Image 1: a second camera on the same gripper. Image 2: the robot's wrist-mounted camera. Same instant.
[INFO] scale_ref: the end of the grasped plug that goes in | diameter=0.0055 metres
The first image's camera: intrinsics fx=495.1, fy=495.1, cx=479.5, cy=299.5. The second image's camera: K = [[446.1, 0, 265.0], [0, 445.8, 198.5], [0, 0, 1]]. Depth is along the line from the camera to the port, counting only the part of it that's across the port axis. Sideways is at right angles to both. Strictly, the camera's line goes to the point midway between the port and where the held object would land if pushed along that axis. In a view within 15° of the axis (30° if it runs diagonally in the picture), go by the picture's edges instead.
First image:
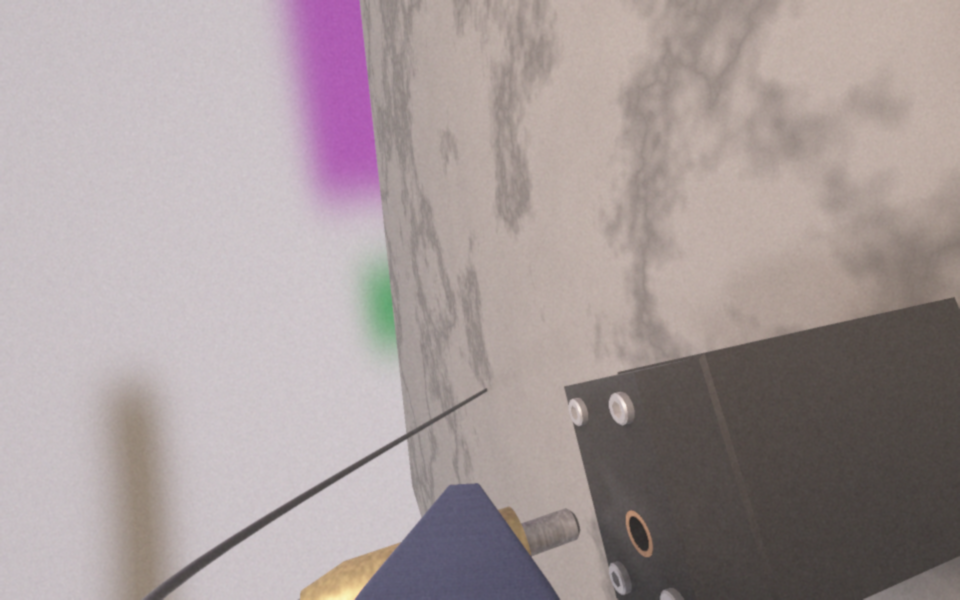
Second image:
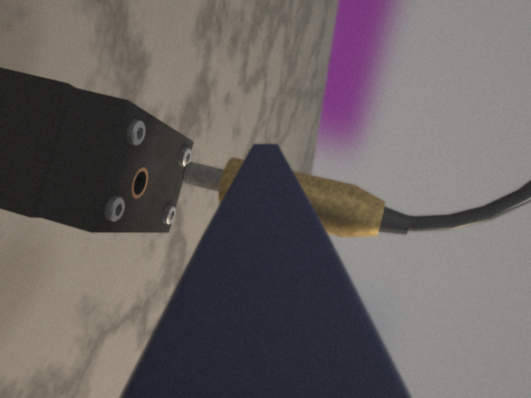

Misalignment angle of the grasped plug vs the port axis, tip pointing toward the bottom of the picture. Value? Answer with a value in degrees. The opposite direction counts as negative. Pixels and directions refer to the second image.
1
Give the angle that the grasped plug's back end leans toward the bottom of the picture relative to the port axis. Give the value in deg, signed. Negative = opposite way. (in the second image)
-1
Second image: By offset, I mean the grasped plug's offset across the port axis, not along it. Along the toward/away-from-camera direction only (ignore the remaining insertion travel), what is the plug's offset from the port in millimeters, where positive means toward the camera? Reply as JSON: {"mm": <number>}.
{"mm": -3.5}
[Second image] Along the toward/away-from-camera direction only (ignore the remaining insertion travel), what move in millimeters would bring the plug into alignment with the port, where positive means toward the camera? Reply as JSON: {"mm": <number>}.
{"mm": 3.5}
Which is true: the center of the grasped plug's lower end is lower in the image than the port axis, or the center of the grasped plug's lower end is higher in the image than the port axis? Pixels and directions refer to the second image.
Higher
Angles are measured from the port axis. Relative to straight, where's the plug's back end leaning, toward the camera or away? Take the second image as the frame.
It's leaning toward the camera.
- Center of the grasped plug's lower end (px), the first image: [574, 522]
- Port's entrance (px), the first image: [638, 533]
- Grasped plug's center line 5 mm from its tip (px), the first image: [549, 531]
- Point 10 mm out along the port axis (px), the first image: [588, 550]
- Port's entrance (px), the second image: [140, 183]
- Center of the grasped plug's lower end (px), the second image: [185, 172]
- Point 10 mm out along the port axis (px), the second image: [178, 193]
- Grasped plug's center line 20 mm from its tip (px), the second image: [264, 190]
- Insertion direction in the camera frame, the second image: [-0.95, -0.25, 0.17]
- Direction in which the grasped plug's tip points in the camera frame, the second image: [-0.95, -0.23, 0.21]
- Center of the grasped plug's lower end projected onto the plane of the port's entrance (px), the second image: [151, 163]
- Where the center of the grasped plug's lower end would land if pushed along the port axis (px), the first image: [617, 508]
